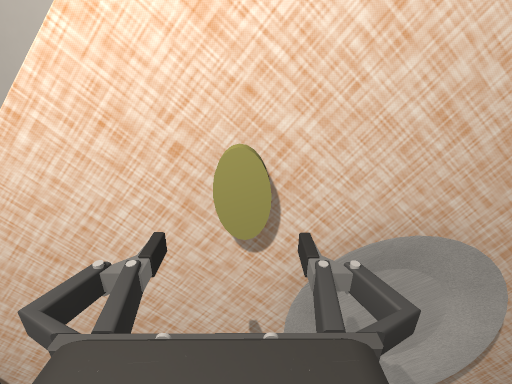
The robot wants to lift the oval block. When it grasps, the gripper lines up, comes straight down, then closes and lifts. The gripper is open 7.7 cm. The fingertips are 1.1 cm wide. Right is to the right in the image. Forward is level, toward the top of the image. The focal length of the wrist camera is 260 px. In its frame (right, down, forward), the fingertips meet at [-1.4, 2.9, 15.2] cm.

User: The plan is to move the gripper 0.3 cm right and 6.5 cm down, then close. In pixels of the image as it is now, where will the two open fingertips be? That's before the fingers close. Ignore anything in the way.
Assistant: [194, 196] and [289, 197]

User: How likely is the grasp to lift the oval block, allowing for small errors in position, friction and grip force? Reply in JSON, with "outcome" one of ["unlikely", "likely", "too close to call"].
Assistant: {"outcome": "too close to call"}

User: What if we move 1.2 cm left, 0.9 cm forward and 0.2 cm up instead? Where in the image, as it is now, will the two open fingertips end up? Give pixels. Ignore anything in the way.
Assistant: [141, 230] and [278, 230]

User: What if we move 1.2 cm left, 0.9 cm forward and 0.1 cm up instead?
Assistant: [142, 229] and [279, 229]
